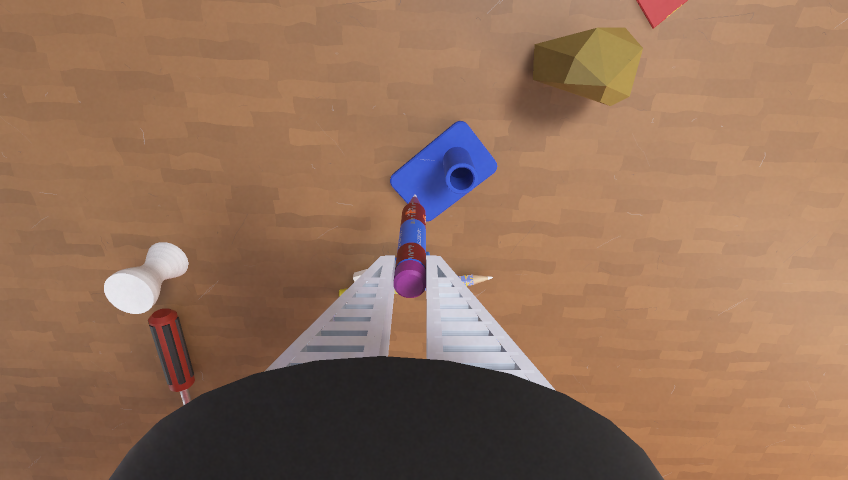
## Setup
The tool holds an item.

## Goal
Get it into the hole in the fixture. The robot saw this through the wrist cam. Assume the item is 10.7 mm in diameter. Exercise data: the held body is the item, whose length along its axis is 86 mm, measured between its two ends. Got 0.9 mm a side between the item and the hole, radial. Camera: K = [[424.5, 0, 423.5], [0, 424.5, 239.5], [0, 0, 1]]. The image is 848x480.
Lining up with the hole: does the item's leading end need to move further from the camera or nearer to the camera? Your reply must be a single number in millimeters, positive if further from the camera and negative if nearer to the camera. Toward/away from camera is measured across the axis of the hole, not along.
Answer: -1.1

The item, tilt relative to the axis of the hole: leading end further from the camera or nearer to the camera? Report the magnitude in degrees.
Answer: 0°
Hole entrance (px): (461, 179)
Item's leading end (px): (414, 195)
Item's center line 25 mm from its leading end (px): (413, 214)
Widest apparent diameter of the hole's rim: 24 px
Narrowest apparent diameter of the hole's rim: 22 px
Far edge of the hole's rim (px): (462, 190)
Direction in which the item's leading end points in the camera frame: [0.00, -0.43, 0.90]
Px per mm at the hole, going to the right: 1.9
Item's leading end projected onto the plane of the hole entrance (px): (415, 186)
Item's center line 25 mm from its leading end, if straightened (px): (413, 214)
